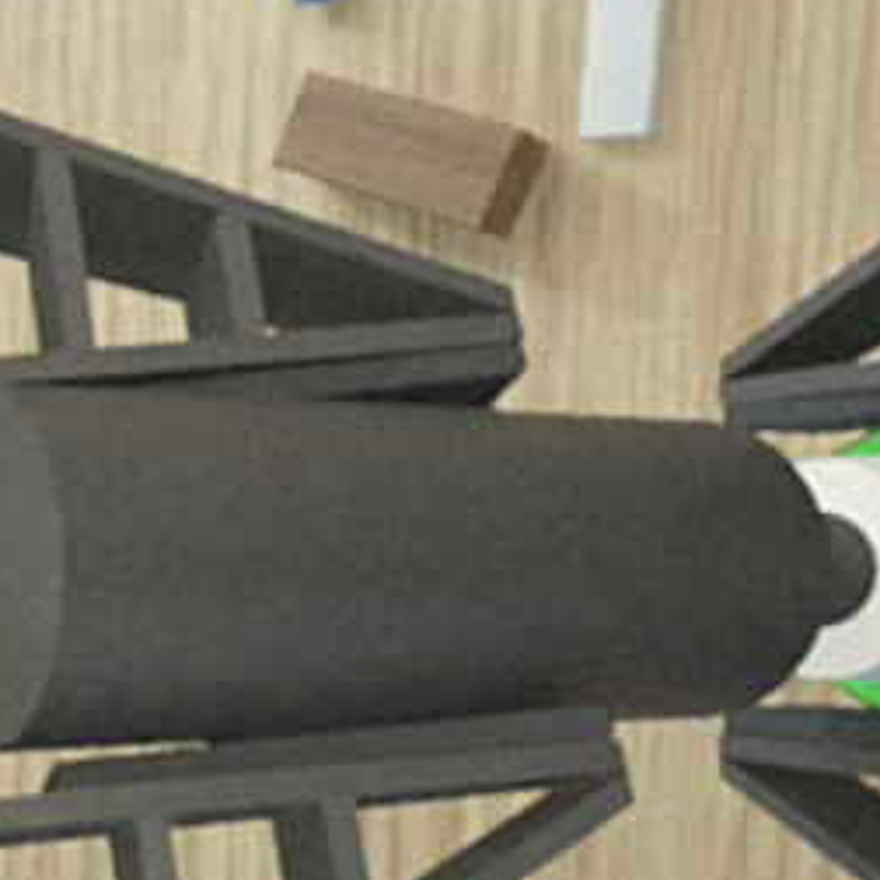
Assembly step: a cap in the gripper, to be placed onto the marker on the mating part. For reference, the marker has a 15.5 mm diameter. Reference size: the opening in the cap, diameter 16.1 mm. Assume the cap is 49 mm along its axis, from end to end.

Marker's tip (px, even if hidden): [745, 569]
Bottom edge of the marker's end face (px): [745, 606]
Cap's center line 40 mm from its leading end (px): [127, 569]
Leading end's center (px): [689, 569]
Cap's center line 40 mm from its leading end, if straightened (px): [127, 569]
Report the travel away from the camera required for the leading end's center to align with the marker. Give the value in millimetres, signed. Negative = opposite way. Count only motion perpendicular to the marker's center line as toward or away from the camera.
0
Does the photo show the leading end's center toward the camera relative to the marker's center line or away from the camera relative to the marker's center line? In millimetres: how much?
0 mm
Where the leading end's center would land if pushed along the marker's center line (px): [745, 569]
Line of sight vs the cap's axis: 39.1°
